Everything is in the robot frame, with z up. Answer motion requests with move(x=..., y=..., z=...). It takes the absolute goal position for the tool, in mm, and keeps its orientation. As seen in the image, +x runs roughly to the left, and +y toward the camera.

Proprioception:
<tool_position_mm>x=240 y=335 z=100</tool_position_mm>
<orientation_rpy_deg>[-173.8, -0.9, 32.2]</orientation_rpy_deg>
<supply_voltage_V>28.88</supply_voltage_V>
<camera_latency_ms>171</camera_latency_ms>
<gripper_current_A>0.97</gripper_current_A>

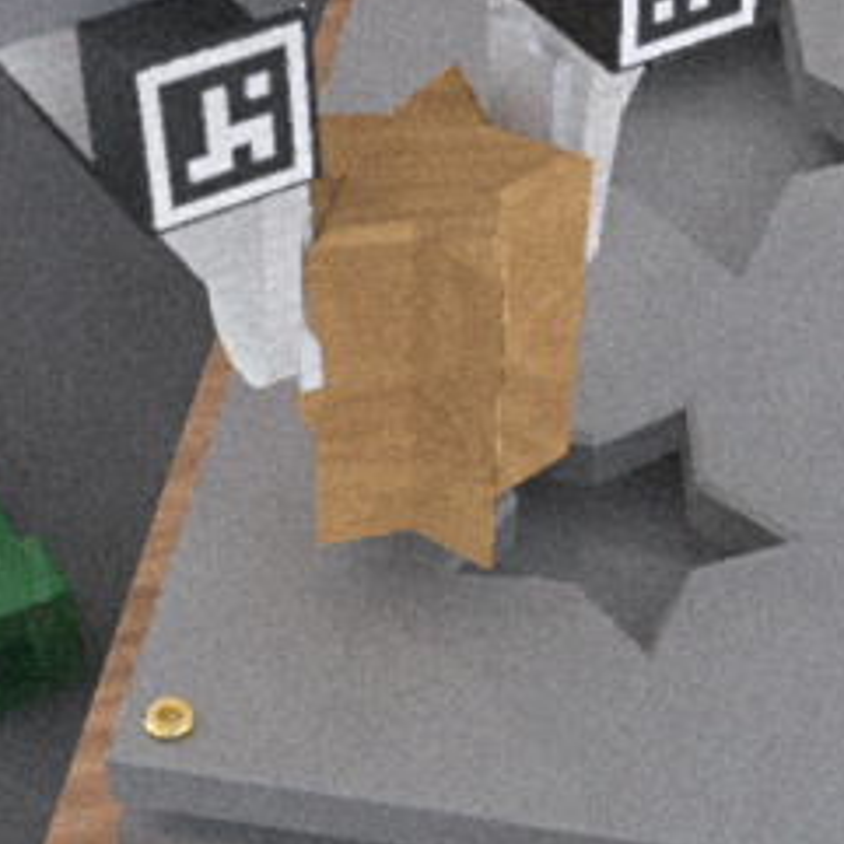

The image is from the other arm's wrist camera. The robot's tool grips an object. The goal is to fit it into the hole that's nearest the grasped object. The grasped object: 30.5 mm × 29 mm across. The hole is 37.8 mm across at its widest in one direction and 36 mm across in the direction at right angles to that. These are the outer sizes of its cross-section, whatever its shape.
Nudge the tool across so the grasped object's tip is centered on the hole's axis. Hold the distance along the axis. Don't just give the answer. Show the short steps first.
Now at x=240 y=335 z=100
Move by x=-21 y=0 z=0
x: 240 - 21 = 219
y: 335 + 0 = 335
z: 100 + 0 = 100
Answer: move(x=219, y=335, z=100)
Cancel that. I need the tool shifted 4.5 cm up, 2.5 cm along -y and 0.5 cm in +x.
move(x=245, y=310, z=145)
